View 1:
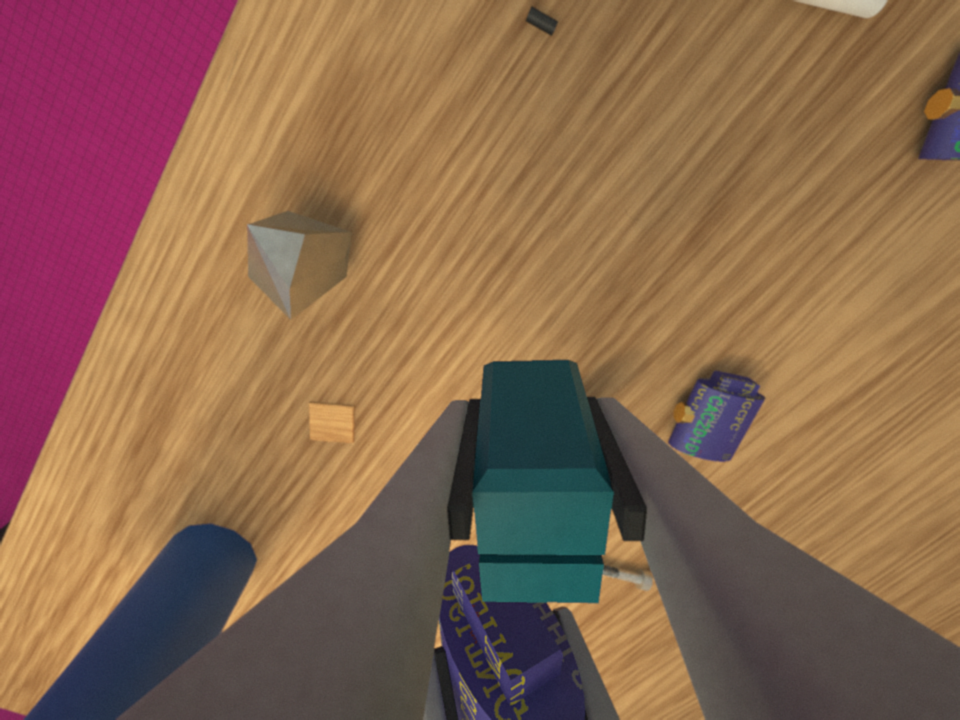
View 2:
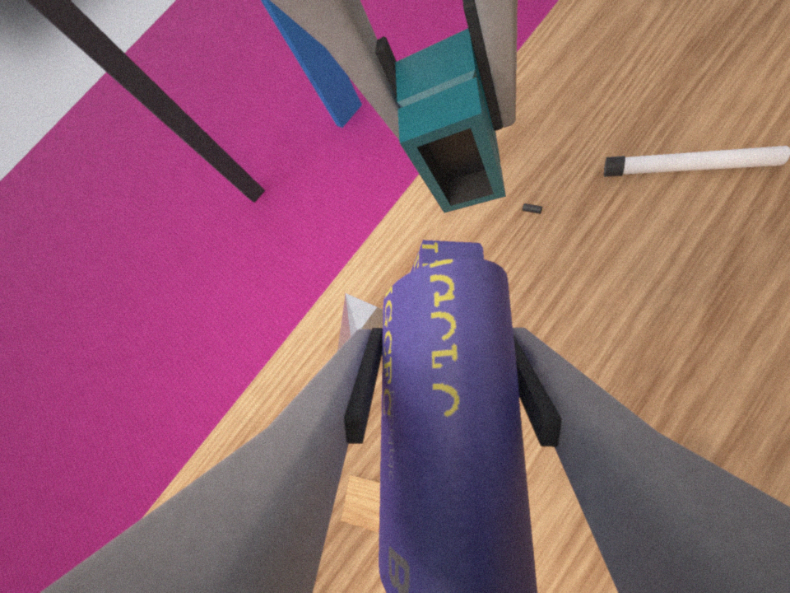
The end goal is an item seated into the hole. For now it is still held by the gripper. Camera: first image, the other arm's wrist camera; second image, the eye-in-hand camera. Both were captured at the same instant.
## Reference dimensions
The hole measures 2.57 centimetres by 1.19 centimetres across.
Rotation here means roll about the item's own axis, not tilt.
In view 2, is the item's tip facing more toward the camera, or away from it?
Away
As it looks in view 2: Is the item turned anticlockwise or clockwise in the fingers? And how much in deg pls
10° clockwise
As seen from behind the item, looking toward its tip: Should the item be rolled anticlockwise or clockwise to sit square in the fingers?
Anticlockwise
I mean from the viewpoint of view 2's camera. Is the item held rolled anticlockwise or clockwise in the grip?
Clockwise
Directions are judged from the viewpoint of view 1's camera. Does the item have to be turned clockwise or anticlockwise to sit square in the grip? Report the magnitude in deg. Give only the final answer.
10° clockwise
